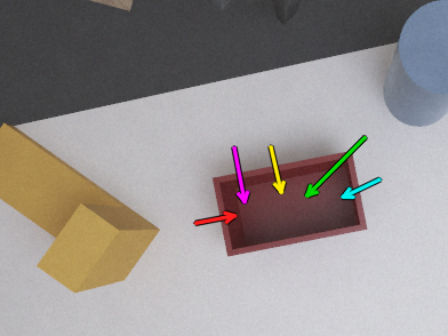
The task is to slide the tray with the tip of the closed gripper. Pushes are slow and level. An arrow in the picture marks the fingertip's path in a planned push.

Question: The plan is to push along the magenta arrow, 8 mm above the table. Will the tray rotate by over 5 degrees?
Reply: Yes

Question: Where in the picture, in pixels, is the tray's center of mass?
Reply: (293, 205)
